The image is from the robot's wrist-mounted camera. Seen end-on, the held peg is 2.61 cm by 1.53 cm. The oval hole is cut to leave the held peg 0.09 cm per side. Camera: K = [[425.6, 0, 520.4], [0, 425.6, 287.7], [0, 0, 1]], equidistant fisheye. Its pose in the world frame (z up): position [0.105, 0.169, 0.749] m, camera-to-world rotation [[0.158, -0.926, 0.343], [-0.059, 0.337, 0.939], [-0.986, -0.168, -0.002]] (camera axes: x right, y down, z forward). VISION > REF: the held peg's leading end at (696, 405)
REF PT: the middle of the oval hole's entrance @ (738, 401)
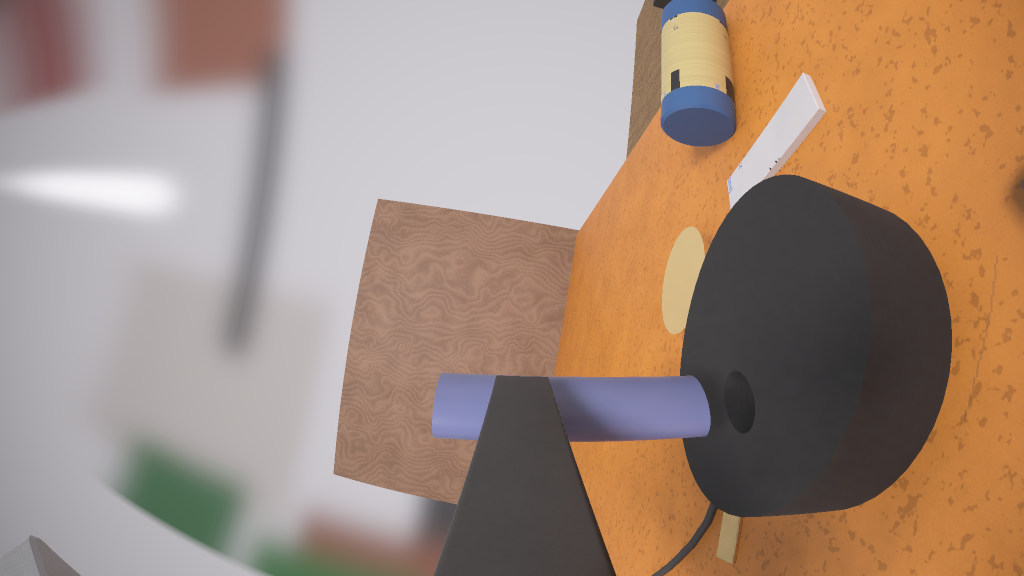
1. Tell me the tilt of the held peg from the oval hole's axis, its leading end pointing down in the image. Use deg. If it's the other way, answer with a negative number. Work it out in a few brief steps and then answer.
Leading end at (696, 405)
50 mm back along its center line: (552, 408)
If it were straight, that would be at (554, 386)
The difference has a component of 21.4 px down in the image
At about 3.1 px/mm, that's 21.4 / 3.1 = 6.9 mm
Its rear end leans asin(6.9 / 50) = 8° that way, so its leading end points up in the image
Answer: -8

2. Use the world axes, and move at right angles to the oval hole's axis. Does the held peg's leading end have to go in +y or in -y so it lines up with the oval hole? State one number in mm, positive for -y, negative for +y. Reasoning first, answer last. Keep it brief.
Move down in the image ≈ -2.9 mm, along [-0.99, 0.14, 0.00]
Move away from the camera ≈ 1.0 mm, along [0.14, 0.99, 0.00]
y: -2.9 × 0.14 + 1.0 × 0.99 = 0.6 mm
Answer: -0.6

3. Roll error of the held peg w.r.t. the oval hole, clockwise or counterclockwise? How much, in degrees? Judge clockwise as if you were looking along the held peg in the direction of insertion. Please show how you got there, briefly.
Across its leading end, its midline runs from (690, 420) to (702, 388)
Matched to the oval hole, that would run from (690, 420) to (702, 388)
So it's rolled about 0°
Answer: 0°

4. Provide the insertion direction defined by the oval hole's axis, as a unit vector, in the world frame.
[0.00, 0.00, -1.00]

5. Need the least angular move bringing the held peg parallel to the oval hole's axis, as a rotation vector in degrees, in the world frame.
[2, 8, 0]

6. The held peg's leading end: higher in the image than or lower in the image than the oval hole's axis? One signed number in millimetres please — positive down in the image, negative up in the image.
+2.9

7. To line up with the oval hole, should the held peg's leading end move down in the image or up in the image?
Up

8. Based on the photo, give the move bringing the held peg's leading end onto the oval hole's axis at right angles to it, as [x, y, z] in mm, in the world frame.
[3.0, 0.6, 0.0]

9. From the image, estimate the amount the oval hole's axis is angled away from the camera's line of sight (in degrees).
59

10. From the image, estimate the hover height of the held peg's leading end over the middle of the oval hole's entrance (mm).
17.6

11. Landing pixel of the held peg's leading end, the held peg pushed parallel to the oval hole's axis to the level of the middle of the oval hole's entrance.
(739, 409)
